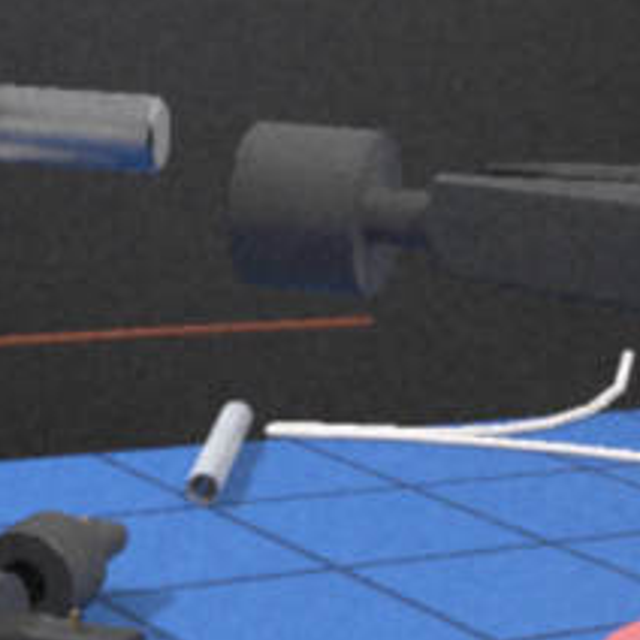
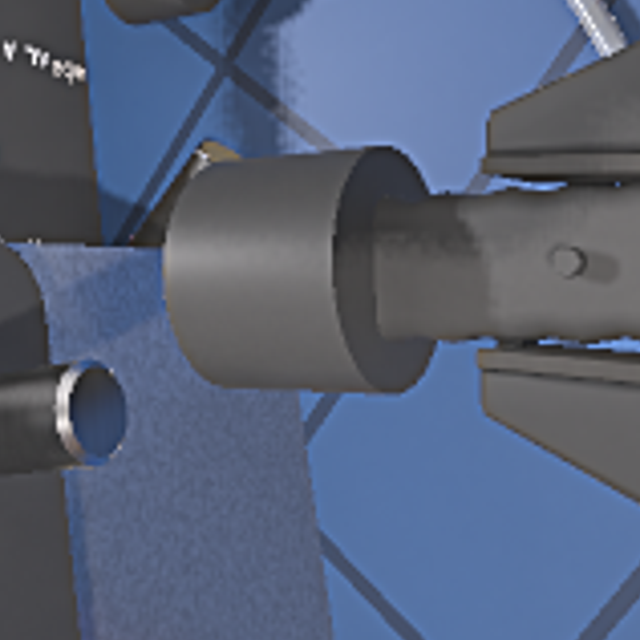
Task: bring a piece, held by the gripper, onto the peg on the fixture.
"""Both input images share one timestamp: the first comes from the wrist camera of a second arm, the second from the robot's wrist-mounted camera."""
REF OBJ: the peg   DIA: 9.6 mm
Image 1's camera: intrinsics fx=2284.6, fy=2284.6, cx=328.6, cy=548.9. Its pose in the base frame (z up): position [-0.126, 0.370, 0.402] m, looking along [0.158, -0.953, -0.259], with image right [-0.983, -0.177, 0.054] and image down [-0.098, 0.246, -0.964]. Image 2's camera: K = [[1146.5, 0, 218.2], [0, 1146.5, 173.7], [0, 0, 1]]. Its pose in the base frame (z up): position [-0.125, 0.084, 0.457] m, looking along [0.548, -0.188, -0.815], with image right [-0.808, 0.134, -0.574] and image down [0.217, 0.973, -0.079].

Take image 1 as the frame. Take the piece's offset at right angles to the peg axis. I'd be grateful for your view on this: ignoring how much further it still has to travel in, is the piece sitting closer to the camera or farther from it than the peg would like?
farther

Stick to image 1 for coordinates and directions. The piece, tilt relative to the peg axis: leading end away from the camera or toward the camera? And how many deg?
away, 8°

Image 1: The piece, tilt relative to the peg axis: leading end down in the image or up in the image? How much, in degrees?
up, 1°
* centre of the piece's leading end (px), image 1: (255, 203)
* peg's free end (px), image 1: (161, 135)
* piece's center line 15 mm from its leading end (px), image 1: (363, 213)
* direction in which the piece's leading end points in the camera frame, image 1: [-0.95, -0.13, 0.29]
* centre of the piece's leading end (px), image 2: (230, 273)
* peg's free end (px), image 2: (98, 411)
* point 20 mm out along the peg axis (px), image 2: (284, 385)
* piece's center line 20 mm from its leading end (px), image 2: (426, 267)
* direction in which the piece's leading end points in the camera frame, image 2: [-0.82, 0.08, 0.57]
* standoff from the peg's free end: 10.2 mm
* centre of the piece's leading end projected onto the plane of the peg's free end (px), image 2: (146, 291)
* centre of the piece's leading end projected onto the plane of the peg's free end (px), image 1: (179, 197)
